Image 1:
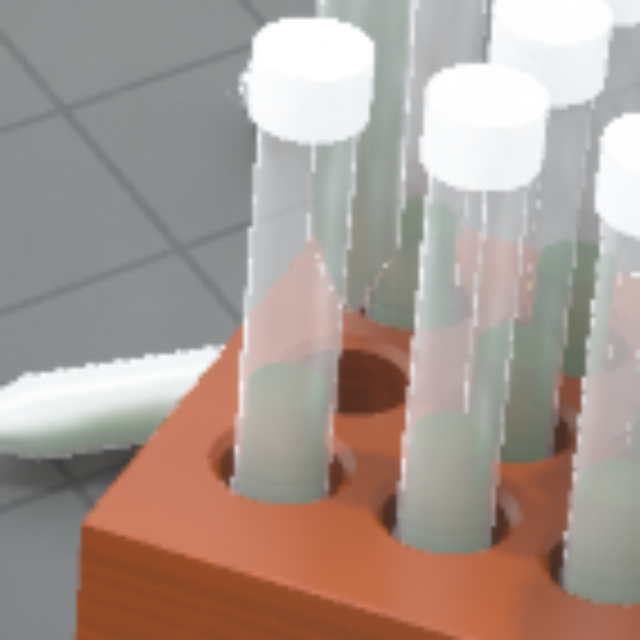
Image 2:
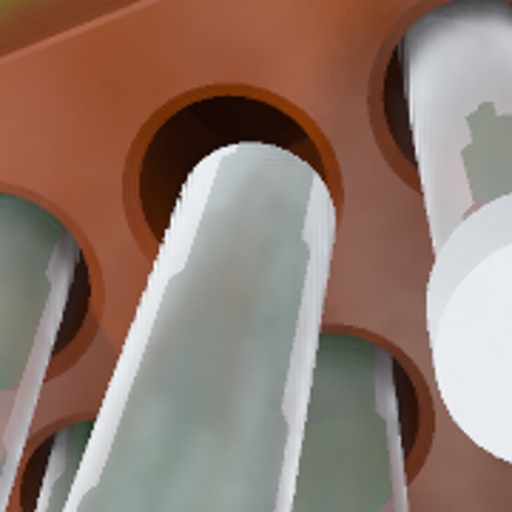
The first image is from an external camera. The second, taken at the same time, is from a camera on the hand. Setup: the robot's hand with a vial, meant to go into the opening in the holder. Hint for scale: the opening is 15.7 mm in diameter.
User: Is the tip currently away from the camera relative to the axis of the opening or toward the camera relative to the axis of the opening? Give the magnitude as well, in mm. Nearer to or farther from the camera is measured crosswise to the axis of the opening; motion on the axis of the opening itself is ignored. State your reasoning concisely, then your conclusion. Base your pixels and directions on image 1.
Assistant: Image 1: tip at (349,305), opening at (349,374)
Image 2: tip at (267,177), opening at (233,195)
Let g be the gap along the axis, d the offset away from image 1's camera, and s the offset to the right in image 1
s ≈ -0.7 mm
In image 1 it looks 8.6 mm out along the axis: 0.83 g + 0.55 d = 8.6
In image 2 it looks -1.7 mm out along the axis: 0.28 g - 0.72 d + 0.64 s = -1.7
Solving: g = 7.3 mm, d = 4.6 mm
Final answer: away, 4.6 mm

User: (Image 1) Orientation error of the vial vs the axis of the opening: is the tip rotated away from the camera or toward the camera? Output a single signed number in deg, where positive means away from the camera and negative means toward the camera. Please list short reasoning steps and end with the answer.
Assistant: Tip at (349,305)
30 mm back along its center line: (361,110)
If it were straight, that would be at (366,100)
The difference has a component of 9.2 px toward the camera
At about 4.19 px/mm, that's 9.2 / 4.19 = 2.2 mm
Its back end leans asin(2.2 / 30) = 4° that way, so its tip points away from the camera
Final answer: 4

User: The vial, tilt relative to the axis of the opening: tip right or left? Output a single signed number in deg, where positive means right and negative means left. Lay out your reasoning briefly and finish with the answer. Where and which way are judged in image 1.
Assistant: Tip at (349,305)
30 mm back along its center line: (361,110)
If it were straight, that would be at (366,100)
The difference has a component of 5.0 px left
At about 8.12 px/mm, that's 5.0 / 8.12 = 0.6 mm
Its back end leans asin(0.6 / 30) = 1° that way, so its tip points right
Final answer: 1
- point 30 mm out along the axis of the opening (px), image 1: (366,171)
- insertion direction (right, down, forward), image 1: [-0.08, 0.82, 0.56]
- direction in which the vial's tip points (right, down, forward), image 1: [-0.06, 0.78, 0.62]
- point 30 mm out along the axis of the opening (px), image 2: (221,318)
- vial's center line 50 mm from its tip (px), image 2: (198,443)
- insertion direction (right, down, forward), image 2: [-0.07, -0.52, 0.85]
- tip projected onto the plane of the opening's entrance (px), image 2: (269,152)
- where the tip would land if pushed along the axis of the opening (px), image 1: (345,353)
